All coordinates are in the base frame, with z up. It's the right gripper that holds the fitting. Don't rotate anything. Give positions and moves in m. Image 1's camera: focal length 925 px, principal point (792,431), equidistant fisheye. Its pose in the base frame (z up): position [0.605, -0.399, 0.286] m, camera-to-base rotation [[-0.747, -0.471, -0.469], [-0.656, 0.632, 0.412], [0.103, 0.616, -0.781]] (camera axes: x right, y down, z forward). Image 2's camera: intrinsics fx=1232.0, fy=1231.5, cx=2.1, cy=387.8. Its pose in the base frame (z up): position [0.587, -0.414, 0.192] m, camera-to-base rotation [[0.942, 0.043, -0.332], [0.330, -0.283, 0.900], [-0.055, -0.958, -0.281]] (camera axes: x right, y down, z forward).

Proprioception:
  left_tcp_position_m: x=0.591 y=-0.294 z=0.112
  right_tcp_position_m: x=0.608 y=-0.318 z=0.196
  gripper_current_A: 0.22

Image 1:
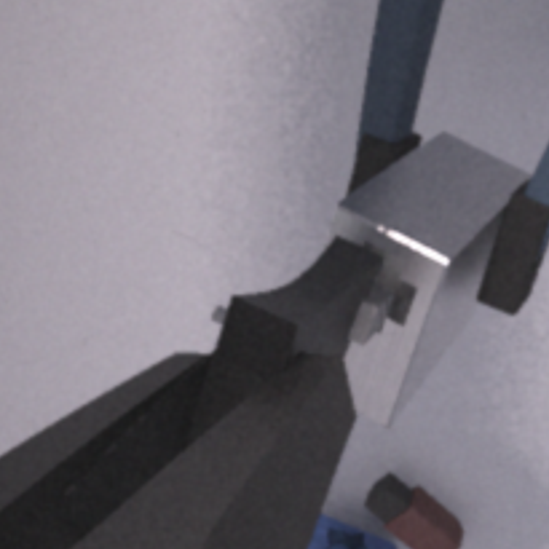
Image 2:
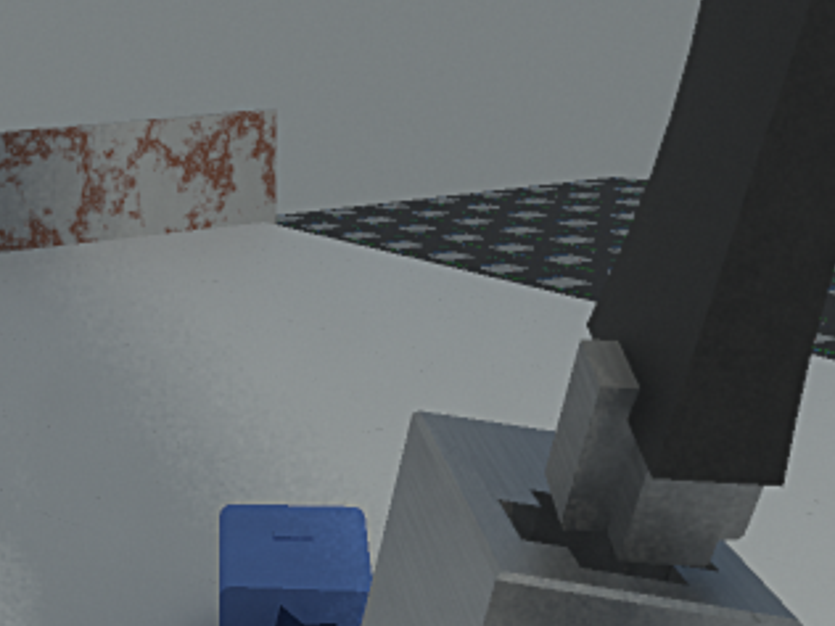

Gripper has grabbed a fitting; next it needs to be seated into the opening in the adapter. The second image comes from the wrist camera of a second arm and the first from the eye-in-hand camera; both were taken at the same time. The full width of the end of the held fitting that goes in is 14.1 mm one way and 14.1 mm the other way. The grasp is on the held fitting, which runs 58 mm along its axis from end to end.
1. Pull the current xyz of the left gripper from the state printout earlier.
x=0.591 y=-0.294 z=0.112
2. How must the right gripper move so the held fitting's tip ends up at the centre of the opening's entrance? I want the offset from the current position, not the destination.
x=-0.003 y=-0.001 z=-0.002
